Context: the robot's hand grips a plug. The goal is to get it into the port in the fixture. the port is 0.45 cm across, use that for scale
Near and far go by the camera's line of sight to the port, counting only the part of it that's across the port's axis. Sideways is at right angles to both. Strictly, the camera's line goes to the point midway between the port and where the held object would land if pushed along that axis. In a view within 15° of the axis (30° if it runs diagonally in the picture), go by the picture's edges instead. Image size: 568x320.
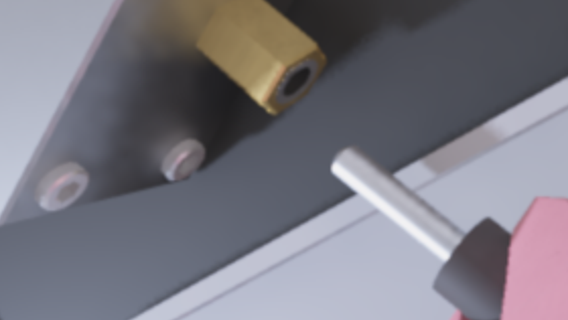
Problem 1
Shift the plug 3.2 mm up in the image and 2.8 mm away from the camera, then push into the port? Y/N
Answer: Yes. It's already straight, so go ahead.
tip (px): (341, 156)
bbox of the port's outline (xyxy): [282, 66, 310, 96]
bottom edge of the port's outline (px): (284, 95)
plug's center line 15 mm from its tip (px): (441, 236)
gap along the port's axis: 11.6 mm
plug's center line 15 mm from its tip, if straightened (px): (438, 239)
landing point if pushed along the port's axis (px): (270, 95)
